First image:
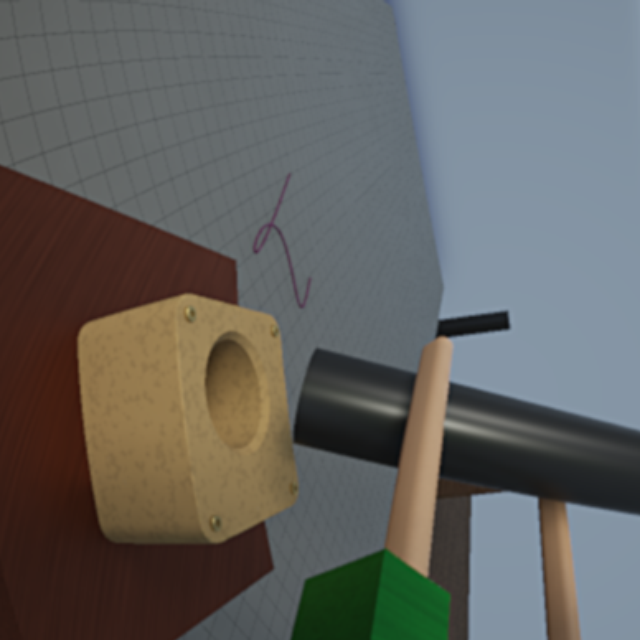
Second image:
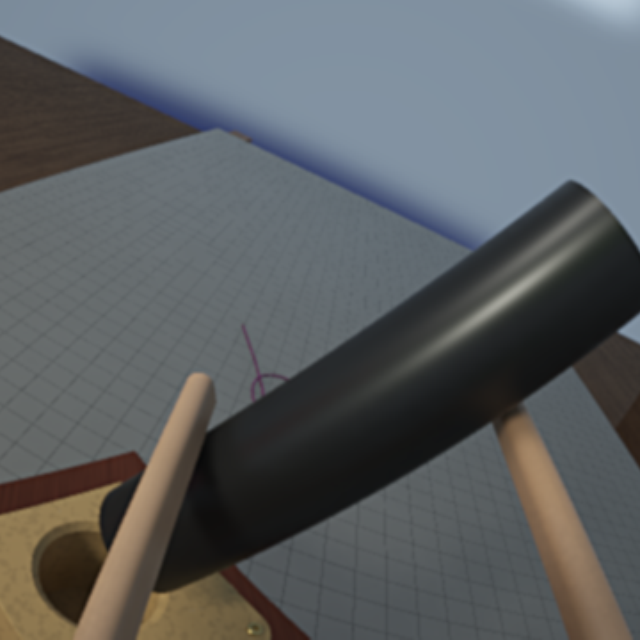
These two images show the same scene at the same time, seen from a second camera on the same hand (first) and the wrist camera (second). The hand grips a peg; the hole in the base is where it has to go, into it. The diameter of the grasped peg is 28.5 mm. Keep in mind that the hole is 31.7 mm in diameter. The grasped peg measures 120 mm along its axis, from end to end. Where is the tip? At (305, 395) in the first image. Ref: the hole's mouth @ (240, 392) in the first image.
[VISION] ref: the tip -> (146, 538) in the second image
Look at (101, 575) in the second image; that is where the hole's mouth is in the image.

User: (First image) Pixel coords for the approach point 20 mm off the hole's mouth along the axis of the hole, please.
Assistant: (301, 383)
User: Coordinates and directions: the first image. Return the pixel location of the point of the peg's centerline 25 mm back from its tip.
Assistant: (388, 416)
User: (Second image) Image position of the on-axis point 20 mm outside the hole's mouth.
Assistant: (116, 532)
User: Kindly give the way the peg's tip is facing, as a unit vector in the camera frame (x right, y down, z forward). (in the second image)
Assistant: [-0.80, 0.59, 0.11]
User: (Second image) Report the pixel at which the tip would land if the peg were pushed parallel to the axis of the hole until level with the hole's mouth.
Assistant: (131, 575)
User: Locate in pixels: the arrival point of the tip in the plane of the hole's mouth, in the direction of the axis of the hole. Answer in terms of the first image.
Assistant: (254, 402)
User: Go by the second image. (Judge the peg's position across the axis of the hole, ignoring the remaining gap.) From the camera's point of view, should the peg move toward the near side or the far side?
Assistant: Toward the near side.
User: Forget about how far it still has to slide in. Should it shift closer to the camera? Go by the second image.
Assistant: Yes
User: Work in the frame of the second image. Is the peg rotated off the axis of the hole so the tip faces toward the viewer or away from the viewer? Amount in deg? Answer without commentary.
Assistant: 1 degree toward
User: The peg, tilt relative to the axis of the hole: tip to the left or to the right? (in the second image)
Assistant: left
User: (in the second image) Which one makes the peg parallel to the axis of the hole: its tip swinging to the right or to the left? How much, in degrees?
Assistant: 28 degrees right
